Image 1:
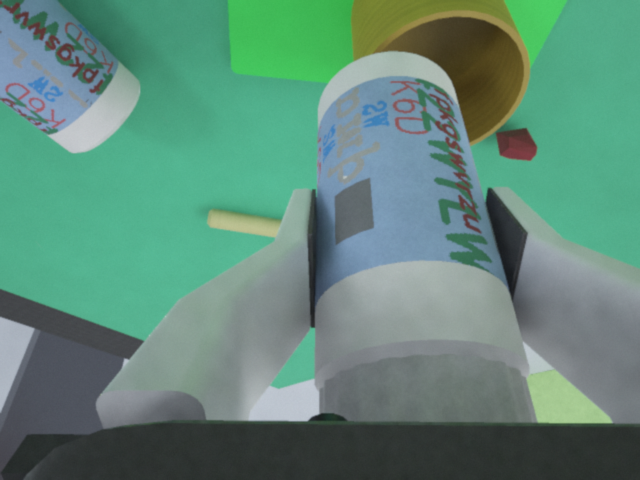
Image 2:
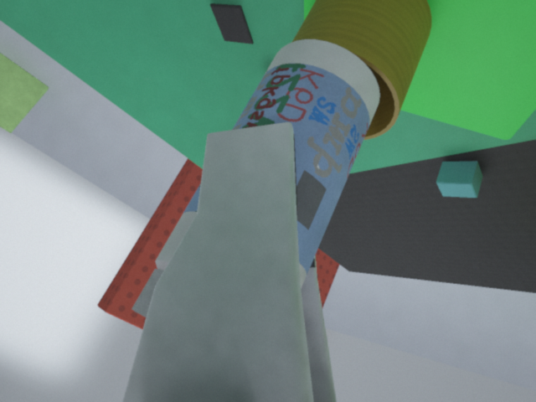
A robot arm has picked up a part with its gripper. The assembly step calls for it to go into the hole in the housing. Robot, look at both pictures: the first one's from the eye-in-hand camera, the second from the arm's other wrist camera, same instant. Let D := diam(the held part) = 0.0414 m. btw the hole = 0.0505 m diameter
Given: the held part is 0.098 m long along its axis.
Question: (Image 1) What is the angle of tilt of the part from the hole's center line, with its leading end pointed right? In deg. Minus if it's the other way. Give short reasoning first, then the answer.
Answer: Leading end at (385, 110)
50 mm back along its center line: (401, 241)
If it were straight, that would be at (401, 241)
The difference has a component of 0.0 px left
At about 4.17 px/mm, that's 0.0 / 4.17 = 0.0 mm
Its back end leans asin(0.0 / 50) = 0° that way
Answer: 0

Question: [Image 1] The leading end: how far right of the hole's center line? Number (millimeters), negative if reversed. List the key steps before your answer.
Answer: Leading end at (385, 110), hole at (440, 94)
Gap along the axis ≈ 9.2 mm
Pushed straight in, it lands at (383, 91)
Its miss has a component of 55.9 px left
Scale that way ≈ 3.24 px/mm
Offset = 55.9 / 3.24 = 17.3 mm
Answer: -17.3

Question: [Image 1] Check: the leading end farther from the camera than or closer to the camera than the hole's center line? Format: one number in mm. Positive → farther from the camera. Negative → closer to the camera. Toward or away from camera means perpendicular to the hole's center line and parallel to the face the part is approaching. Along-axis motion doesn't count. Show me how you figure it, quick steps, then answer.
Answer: Image 1: leading end at (385, 110), hole at (440, 94)
Image 2: leading end at (325, 82), hole at (334, 98)
Let g be the gap along the axis, d the offset away from image 1's camera, and s the offset to the right in image 1
s ≈ -17.3 mm
In image 1 it looks -0.4 mm out along the axis: 0.62 g + 0.78 d + 0.07 s = -0.4
In image 2 it looks -5.3 mm across the axis (right is positive): -0.8 d + 0.6 s = -5.3
Solving: g = 9.3 mm, d = -6.4 mm
Answer: -6.4
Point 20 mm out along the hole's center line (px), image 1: (450, 136)
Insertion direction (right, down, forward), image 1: [0.01, -0.81, 0.59]
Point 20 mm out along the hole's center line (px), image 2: (316, 135)
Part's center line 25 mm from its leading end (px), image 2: (299, 135)
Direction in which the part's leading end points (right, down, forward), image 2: [0.42, -0.84, 0.36]
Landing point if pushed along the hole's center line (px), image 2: (334, 65)

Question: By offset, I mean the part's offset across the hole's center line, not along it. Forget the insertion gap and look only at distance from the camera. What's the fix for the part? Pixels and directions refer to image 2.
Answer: Move it away from the camera.
